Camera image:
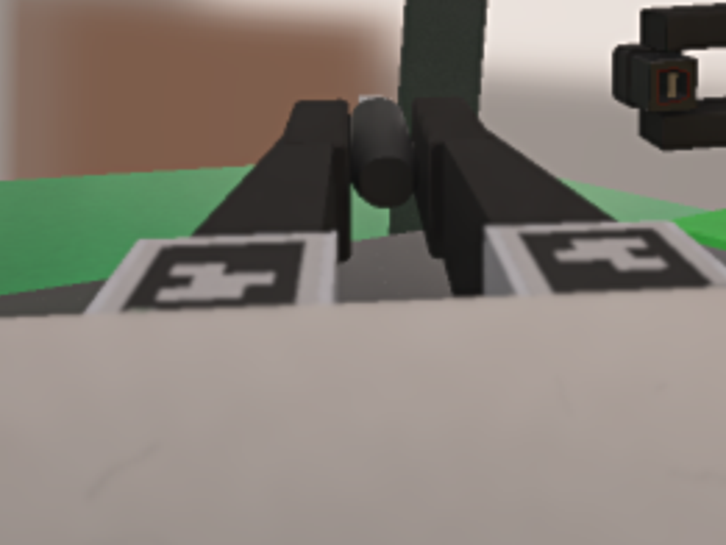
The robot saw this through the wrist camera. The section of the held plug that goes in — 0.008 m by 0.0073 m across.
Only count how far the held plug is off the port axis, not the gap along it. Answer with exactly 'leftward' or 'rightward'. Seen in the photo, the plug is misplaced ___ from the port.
leftward

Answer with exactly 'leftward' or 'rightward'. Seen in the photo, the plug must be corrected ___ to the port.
rightward

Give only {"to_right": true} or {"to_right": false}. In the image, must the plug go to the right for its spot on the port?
{"to_right": true}

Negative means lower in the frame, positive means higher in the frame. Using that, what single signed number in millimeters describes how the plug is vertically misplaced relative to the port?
-2 mm

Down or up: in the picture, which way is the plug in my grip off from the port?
down

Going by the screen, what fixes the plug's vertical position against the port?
Bring it higher
